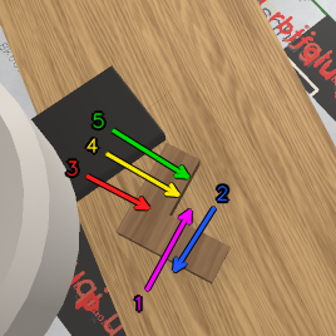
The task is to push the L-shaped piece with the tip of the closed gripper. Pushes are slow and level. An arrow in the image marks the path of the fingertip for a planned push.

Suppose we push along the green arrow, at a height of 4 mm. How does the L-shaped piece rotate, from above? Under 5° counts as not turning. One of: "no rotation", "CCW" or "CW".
CW
